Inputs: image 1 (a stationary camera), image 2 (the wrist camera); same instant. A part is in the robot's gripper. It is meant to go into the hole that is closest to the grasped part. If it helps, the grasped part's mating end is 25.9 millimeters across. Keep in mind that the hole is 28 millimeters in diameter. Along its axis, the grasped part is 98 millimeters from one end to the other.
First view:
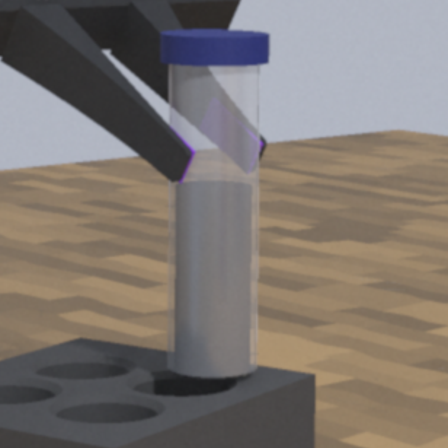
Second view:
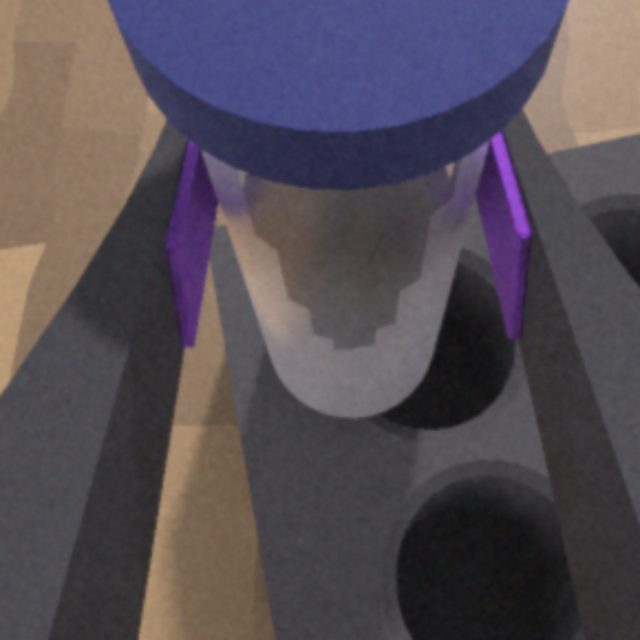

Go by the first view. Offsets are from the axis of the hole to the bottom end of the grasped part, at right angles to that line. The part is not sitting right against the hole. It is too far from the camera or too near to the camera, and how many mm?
Too far from the camera, by 8.3 mm.
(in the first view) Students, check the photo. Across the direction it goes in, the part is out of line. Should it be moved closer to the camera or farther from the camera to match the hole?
Closer
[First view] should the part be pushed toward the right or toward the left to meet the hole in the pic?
toward the left
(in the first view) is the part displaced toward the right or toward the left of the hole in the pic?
toward the right
